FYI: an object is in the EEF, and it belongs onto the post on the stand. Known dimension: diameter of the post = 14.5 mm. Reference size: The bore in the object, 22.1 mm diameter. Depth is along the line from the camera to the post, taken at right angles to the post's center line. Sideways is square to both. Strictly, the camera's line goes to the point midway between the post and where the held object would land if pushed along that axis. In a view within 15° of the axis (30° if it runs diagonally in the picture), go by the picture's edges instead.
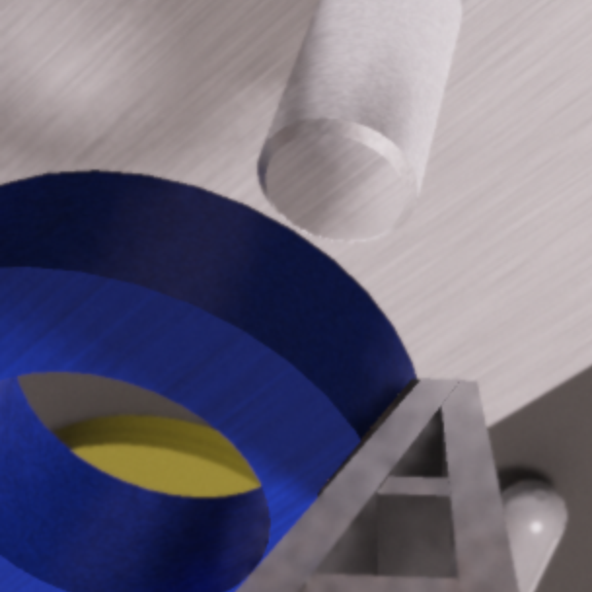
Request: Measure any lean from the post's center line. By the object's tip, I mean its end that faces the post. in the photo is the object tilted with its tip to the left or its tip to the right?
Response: right

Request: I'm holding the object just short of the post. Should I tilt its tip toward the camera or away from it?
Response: Toward the camera.

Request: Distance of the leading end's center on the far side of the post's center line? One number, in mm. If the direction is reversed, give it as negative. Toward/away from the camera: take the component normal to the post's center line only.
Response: -2.1
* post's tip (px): (335, 189)
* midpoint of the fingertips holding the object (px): (143, 438)
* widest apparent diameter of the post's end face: 141 px
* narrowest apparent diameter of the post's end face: 102 px
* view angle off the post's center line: 42°

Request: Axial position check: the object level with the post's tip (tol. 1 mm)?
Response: no
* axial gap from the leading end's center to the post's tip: 29.2 mm
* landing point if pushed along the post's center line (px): (259, 145)
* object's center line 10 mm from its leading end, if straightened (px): (124, 497)
